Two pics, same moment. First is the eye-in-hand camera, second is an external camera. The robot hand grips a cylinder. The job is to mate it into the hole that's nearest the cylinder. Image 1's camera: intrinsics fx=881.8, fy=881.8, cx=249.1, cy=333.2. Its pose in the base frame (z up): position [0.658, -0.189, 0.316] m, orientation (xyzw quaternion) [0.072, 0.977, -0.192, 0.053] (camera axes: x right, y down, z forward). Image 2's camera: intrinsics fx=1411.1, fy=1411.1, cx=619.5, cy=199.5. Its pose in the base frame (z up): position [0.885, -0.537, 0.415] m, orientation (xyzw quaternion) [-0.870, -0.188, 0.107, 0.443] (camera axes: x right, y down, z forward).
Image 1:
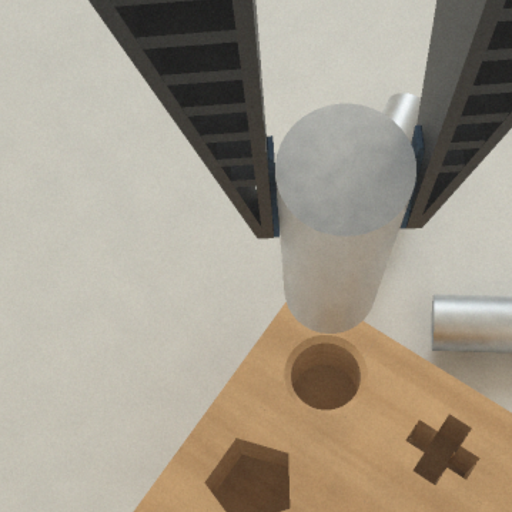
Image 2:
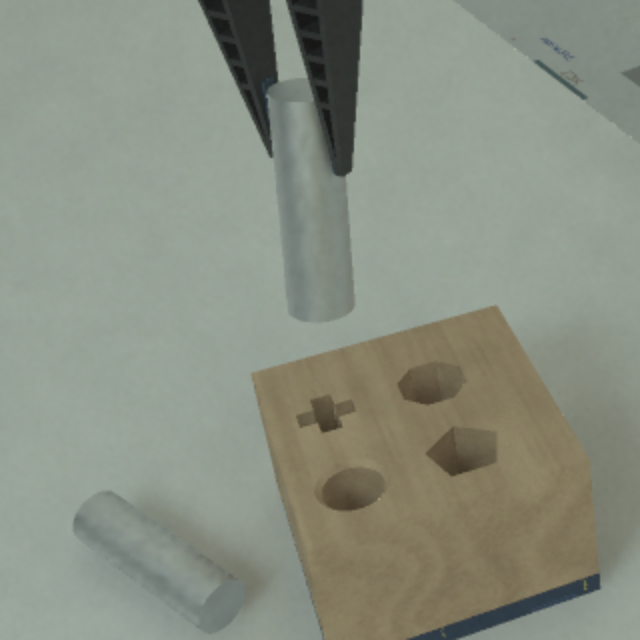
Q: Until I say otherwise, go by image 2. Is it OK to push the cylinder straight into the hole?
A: No. Tilt the cylinder's back end 6° left and 5° toward the camera, pivoting on its tip. Shift the cylinder 1.4 mm left. Then guide it straight in.
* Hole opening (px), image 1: (325, 374)
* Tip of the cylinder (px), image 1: (329, 289)
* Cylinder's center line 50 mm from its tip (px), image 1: (339, 217)
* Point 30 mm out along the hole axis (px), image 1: (328, 343)
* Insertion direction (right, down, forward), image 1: [0.06, 0.33, 0.94]
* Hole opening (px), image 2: (352, 484)
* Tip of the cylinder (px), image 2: (321, 306)
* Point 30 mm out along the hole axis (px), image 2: (338, 415)
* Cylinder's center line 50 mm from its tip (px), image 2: (309, 158)
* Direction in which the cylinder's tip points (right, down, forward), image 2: [-0.02, 0.91, 0.42]
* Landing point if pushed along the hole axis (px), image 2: (356, 482)
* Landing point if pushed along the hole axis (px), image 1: (324, 378)

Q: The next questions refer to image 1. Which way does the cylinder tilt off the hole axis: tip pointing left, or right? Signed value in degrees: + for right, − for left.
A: -1

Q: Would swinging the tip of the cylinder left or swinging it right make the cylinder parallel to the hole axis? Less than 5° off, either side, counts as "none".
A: none
